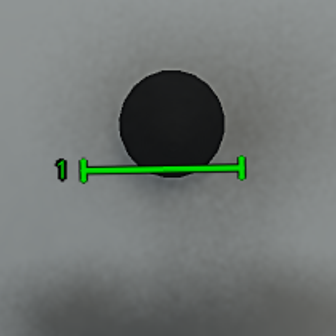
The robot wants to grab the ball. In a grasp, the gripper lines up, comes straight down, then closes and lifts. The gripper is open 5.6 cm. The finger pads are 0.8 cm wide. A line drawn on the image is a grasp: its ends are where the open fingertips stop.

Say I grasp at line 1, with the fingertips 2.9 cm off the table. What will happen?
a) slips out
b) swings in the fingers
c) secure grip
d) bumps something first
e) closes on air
a
